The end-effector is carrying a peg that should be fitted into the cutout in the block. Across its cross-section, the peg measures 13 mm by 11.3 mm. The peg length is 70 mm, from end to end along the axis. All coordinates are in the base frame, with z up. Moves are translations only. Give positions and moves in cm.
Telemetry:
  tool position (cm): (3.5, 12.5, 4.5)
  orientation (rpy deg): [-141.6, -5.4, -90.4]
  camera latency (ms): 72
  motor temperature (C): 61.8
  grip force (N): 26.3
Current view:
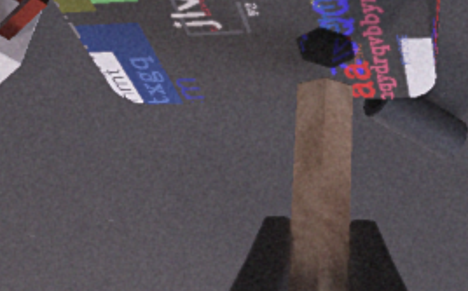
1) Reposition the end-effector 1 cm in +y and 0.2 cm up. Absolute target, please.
(3.5, 13.5, 4.7)
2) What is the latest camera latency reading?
72 ms
